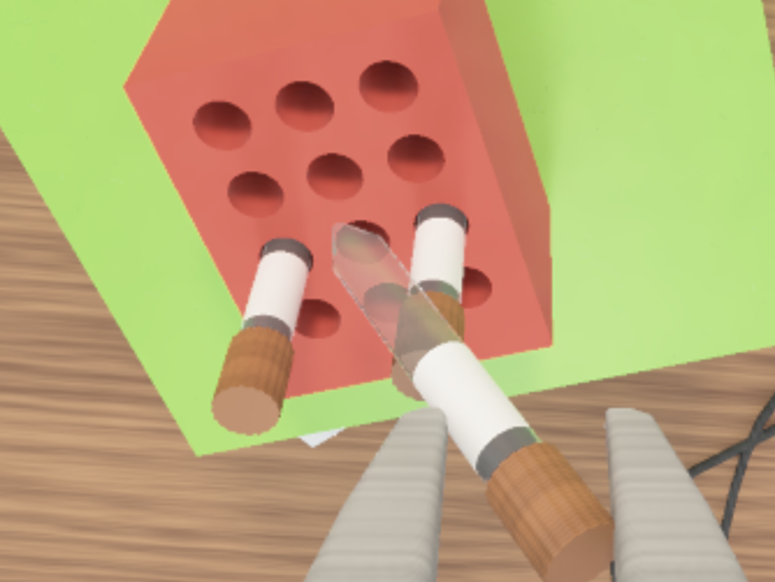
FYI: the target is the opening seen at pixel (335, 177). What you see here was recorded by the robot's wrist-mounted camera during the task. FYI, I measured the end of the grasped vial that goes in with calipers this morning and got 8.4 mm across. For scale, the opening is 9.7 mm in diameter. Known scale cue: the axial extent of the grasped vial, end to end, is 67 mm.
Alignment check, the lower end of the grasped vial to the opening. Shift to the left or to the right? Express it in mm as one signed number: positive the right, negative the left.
-2.2
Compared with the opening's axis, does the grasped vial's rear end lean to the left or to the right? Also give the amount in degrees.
Right, 31°
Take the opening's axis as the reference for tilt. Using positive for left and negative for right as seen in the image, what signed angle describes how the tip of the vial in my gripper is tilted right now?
31°
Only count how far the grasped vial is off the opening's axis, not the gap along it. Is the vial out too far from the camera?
No
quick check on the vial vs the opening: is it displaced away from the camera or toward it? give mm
toward the camera, 7.9 mm
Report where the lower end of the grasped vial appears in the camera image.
(338, 228)
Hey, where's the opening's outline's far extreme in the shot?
(329, 199)
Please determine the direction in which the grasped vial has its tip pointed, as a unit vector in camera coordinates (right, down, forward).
[-0.51, -0.53, 0.68]
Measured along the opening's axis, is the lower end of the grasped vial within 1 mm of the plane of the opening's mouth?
No
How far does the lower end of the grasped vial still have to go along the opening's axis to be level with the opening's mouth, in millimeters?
23.8 mm
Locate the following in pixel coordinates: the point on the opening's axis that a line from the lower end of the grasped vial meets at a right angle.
(314, 265)
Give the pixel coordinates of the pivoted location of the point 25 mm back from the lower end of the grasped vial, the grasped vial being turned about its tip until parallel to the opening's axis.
(313, 341)
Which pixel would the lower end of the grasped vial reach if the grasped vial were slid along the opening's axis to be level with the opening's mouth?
(356, 141)
